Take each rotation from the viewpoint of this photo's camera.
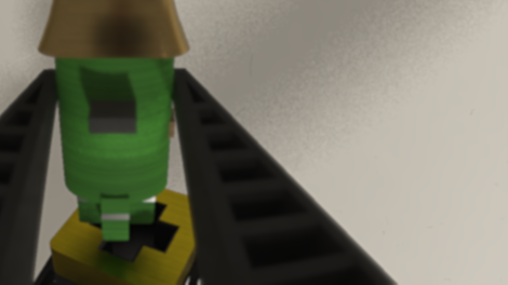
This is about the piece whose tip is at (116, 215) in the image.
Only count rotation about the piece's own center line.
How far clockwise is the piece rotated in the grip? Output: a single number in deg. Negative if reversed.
2
